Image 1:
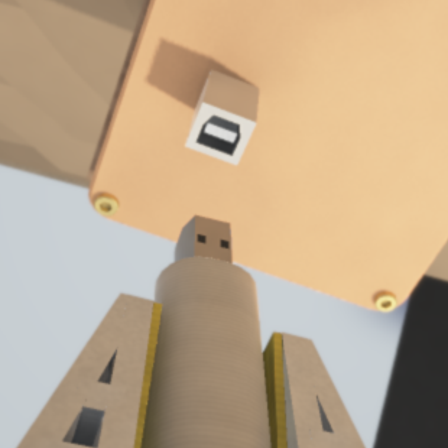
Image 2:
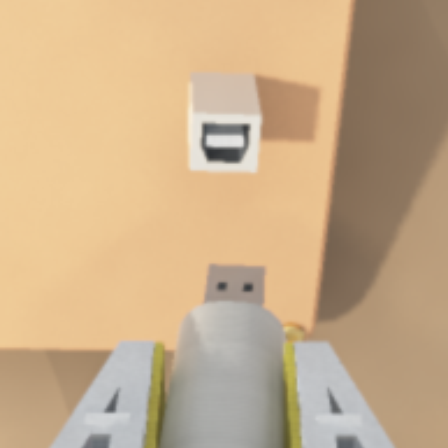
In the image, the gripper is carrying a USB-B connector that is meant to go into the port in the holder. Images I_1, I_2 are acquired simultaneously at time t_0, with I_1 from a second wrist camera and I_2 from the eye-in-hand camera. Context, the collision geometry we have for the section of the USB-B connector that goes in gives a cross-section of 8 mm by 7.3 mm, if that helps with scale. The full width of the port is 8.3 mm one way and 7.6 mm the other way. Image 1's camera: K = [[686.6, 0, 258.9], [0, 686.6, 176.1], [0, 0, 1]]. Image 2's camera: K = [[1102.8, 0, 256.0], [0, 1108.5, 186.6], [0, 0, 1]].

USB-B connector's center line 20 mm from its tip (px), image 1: (205, 331)
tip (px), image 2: (236, 285)
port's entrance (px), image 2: (225, 143)
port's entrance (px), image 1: (220, 134)
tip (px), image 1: (205, 235)
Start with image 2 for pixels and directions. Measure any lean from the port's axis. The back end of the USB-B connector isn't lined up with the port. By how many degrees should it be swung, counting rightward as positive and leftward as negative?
+6°
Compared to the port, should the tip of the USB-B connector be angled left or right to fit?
Left.
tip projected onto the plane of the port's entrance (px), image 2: (223, 157)
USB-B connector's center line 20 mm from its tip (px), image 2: (228, 375)
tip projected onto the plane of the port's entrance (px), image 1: (225, 123)
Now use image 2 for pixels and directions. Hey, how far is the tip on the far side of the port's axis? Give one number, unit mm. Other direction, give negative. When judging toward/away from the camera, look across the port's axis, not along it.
3
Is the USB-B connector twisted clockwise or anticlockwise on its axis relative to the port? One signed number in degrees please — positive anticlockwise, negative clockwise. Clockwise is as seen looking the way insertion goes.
3
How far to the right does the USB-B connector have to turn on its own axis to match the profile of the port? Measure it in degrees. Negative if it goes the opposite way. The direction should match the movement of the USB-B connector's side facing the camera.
3
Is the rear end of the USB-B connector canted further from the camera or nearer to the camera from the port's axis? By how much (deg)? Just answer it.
1° nearer
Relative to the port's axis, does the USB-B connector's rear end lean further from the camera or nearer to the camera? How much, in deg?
1° nearer
